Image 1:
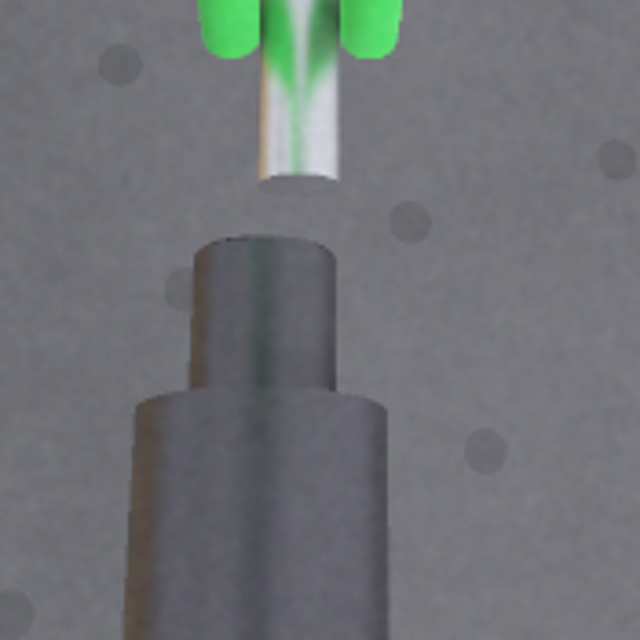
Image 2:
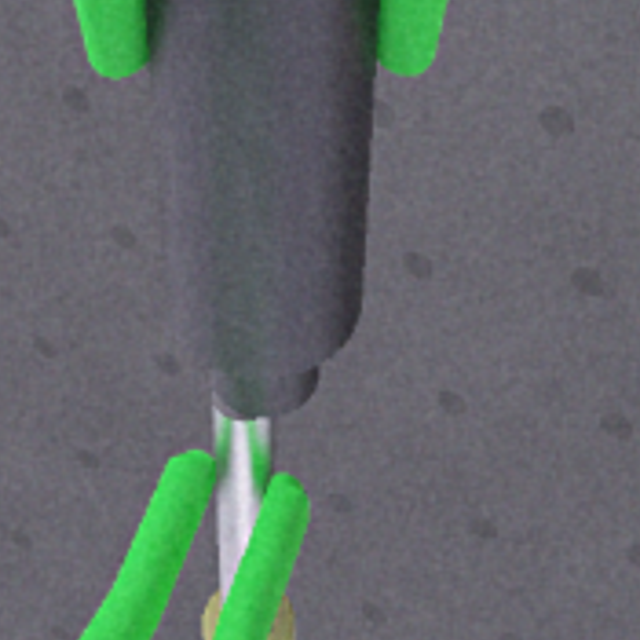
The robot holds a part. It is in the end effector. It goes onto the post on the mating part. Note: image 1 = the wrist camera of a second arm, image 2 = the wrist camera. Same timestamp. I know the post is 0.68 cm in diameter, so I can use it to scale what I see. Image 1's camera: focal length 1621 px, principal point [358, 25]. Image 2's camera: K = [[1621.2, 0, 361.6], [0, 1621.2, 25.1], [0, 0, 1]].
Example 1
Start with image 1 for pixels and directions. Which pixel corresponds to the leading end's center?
[265, 255]

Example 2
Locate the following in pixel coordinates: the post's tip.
[298, 185]

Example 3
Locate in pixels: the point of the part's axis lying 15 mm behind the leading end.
[260, 448]

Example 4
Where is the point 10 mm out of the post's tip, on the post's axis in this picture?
[298, 306]

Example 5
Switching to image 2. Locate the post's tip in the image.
[244, 395]

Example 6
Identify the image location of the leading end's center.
[264, 373]

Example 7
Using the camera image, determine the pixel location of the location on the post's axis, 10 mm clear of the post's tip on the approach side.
[243, 334]

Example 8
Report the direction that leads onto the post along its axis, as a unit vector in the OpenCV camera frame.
[-0.04, 0.76, 0.65]

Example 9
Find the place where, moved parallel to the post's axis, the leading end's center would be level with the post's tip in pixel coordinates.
[265, 409]

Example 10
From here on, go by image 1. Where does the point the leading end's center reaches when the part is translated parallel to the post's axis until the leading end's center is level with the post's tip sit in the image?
[266, 181]

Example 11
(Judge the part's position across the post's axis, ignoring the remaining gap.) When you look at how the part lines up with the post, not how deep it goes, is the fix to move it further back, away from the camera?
Yes

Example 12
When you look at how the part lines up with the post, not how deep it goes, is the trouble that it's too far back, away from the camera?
No

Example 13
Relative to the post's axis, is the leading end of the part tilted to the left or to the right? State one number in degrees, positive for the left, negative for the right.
0

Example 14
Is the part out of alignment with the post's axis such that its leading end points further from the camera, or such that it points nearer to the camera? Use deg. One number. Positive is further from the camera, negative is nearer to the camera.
1

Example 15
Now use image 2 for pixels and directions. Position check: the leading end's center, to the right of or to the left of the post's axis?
right

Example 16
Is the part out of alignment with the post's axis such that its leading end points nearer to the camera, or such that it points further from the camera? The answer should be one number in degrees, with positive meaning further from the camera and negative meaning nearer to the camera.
1
